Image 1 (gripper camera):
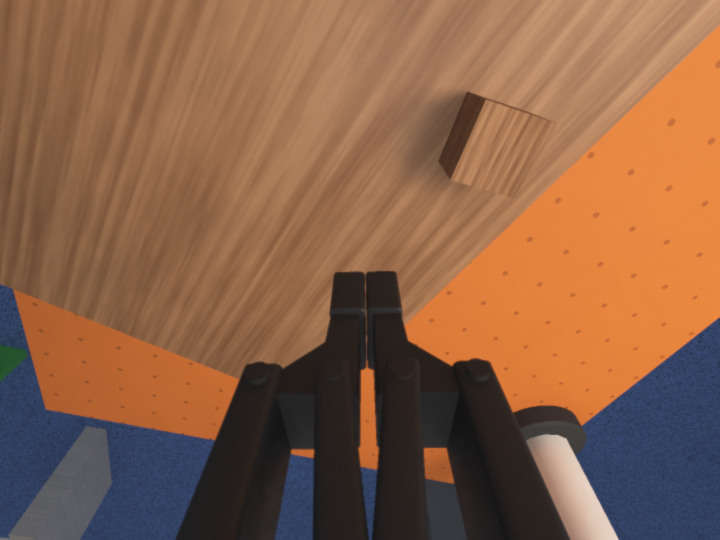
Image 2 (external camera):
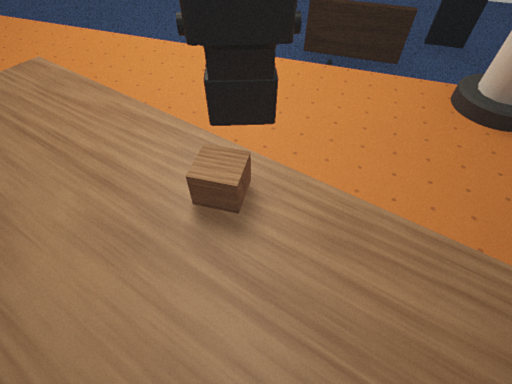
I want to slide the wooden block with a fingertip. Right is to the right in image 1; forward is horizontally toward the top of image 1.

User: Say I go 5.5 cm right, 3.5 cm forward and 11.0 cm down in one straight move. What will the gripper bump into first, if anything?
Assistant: The wooden block
